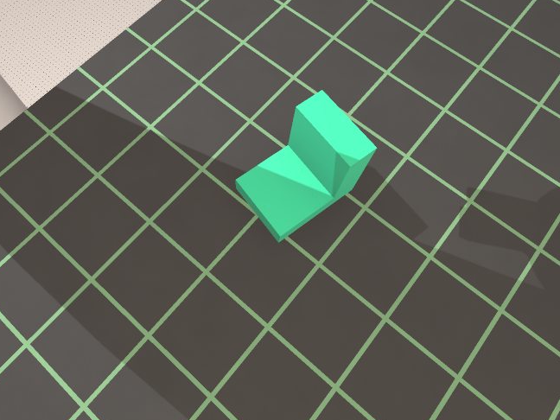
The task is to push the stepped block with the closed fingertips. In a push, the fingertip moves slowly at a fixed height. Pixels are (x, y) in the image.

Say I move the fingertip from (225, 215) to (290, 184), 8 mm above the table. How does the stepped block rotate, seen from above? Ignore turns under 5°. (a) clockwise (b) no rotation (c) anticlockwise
b
